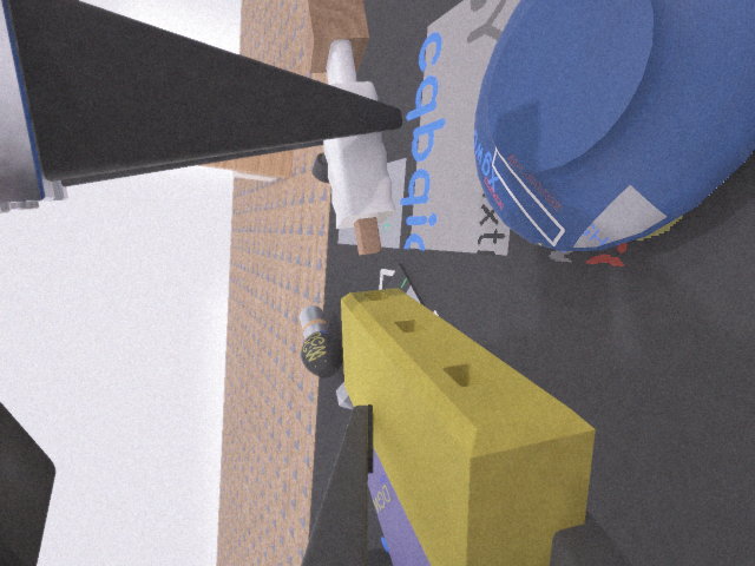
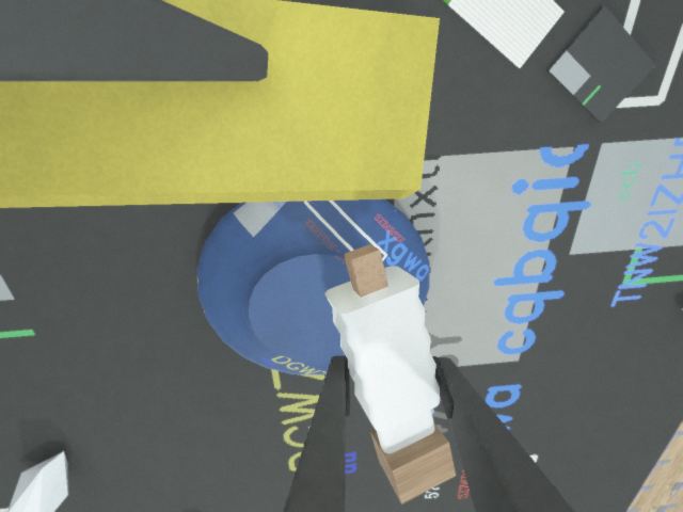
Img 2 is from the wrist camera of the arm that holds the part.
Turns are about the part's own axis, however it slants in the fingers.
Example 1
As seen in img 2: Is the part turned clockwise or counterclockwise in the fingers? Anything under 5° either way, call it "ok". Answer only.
Counterclockwise
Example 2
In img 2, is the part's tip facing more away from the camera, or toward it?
Toward
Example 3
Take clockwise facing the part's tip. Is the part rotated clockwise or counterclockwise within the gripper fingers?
Counterclockwise
